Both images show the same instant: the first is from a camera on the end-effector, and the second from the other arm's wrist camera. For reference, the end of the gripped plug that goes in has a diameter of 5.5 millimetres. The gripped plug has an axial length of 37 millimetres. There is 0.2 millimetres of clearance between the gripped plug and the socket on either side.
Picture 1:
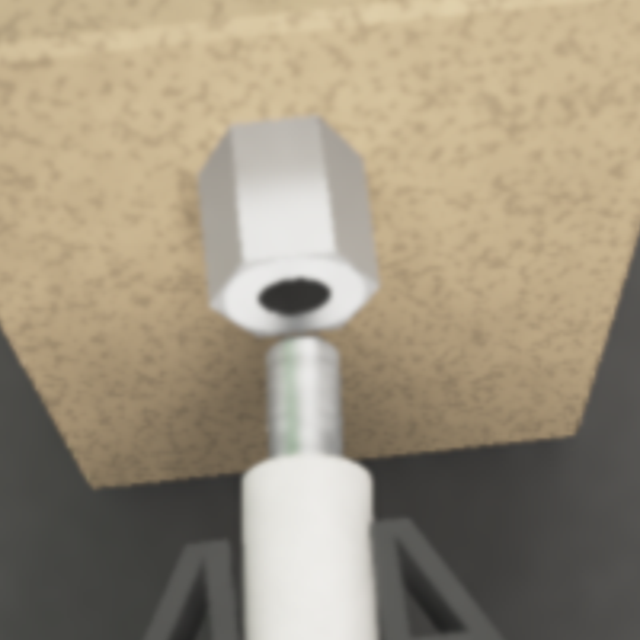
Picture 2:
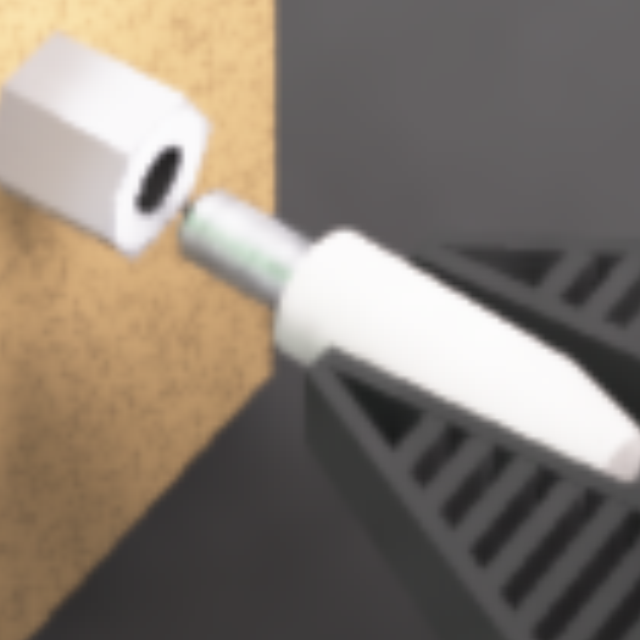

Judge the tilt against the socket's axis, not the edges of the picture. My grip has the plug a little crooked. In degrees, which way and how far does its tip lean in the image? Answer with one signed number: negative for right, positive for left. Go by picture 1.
-4°
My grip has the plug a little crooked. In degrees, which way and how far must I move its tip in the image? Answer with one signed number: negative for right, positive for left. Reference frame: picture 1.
4°
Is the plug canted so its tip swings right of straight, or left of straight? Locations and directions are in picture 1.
Right
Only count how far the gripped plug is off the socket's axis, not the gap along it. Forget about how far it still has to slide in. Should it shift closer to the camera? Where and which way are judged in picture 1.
Yes
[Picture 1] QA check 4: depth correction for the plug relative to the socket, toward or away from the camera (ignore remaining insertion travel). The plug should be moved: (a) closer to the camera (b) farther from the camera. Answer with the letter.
a
